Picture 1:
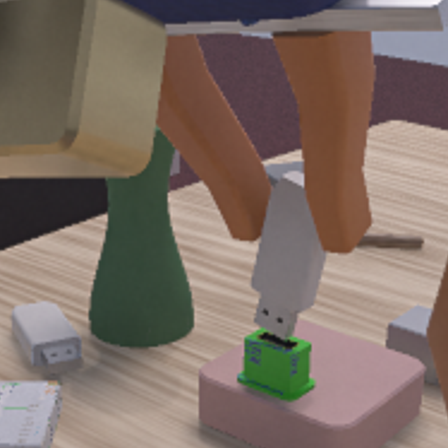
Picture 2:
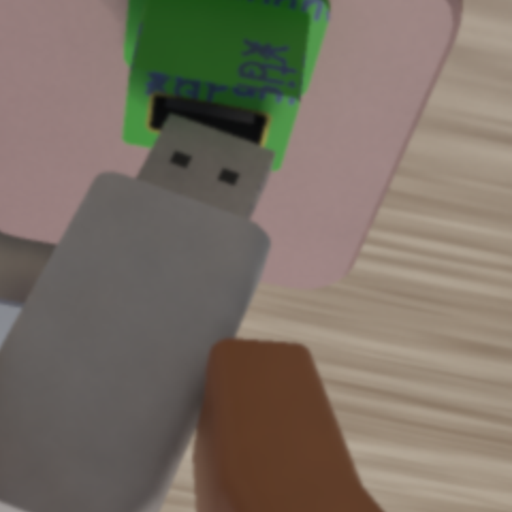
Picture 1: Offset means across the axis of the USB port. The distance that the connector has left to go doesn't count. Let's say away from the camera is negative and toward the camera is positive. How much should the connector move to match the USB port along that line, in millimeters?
+1 mm

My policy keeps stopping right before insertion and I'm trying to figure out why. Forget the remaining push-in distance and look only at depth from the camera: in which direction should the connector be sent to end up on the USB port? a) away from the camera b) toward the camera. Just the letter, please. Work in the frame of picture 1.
b

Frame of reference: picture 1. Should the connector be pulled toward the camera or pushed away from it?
pulled

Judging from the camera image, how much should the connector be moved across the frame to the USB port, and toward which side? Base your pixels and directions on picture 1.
1 mm toward the right

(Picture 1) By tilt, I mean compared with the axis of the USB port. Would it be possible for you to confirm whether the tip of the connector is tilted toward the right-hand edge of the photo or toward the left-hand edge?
It is tilted toward the left-hand edge.

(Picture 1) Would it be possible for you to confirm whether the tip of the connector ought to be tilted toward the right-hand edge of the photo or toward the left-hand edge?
It ought to be tilted toward the right-hand edge.

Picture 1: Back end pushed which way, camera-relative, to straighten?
Away from the camera.

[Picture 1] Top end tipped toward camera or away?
toward
